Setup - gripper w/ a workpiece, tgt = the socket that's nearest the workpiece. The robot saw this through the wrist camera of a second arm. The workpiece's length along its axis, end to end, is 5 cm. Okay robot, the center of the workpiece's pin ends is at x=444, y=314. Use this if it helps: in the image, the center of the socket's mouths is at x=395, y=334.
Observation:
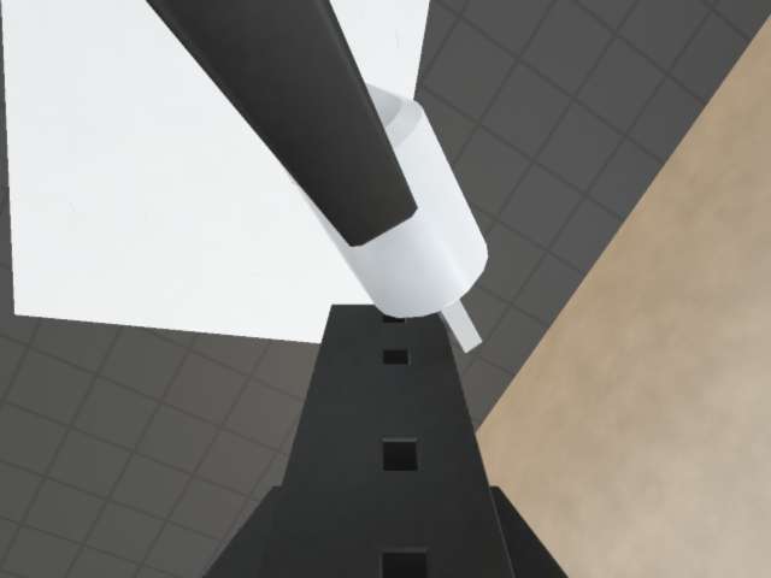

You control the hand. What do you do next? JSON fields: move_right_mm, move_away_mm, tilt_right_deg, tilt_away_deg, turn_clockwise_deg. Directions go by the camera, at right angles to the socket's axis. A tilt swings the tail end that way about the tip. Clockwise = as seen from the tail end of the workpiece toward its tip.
{"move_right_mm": -10.7, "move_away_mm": -0.4, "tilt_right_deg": 25, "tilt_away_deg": 22, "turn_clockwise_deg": 18}
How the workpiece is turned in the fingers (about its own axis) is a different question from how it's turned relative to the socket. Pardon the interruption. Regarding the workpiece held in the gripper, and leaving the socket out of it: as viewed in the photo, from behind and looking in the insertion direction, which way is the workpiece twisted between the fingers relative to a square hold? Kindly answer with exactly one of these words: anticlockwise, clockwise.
anticlockwise
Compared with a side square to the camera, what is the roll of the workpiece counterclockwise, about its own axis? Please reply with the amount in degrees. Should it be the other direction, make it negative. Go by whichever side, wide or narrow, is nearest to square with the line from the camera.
7.4
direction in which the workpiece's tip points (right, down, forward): [0.45, 0.70, 0.56]
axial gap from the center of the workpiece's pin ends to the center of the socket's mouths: 4.9 mm
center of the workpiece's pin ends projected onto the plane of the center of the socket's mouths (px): x=443, y=334
